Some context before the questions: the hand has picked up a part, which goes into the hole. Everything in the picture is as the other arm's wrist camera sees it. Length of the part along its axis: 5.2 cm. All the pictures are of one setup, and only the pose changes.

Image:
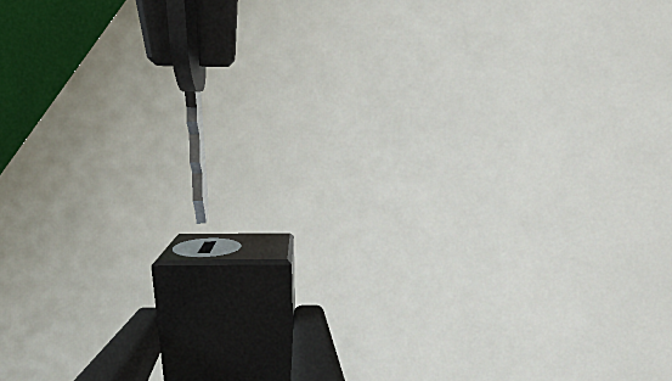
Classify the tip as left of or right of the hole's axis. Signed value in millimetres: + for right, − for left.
-0.7
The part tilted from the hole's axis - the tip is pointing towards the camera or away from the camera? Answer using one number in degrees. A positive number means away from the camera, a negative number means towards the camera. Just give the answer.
0
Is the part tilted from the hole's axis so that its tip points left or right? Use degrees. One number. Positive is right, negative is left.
0
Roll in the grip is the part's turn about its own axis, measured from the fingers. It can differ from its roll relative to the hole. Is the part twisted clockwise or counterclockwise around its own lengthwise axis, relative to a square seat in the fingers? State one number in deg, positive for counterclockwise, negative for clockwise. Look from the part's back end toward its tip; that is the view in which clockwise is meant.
0
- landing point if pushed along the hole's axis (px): [203, 243]
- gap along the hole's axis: 4.8 mm

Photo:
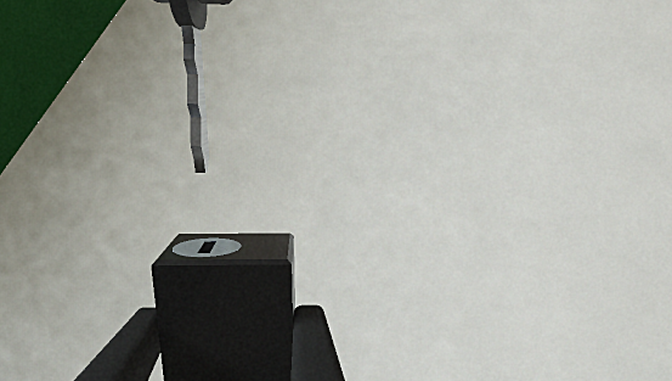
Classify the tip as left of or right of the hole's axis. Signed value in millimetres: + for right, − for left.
0.0
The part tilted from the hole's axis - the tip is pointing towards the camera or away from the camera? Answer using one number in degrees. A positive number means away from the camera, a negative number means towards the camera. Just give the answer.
0
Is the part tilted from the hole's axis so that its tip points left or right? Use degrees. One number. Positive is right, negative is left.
0
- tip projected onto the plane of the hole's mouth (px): [207, 247]
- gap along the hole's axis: 16.5 mm

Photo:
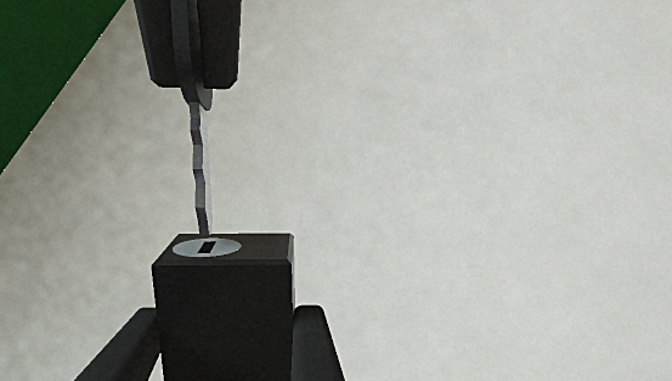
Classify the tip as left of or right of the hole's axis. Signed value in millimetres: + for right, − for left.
-0.2
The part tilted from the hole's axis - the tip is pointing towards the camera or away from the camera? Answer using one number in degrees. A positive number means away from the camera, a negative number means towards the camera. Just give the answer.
-15
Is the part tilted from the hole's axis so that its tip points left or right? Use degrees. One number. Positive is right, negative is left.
-1
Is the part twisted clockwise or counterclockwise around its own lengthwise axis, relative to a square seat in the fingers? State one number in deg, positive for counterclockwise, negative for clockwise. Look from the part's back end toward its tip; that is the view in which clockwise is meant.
-1
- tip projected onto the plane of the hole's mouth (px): [206, 245]
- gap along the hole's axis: 2.5 mm

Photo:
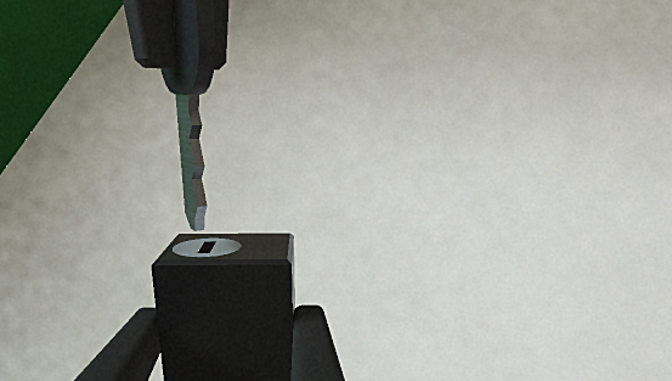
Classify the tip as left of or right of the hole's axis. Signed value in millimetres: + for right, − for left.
-1.8
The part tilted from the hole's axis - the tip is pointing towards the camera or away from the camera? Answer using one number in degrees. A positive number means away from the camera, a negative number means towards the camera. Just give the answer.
-1
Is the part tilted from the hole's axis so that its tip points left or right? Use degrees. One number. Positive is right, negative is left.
0
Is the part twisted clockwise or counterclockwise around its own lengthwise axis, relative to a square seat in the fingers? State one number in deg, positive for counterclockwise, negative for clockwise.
0
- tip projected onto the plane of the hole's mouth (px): [199, 248]
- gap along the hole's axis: 4.3 mm
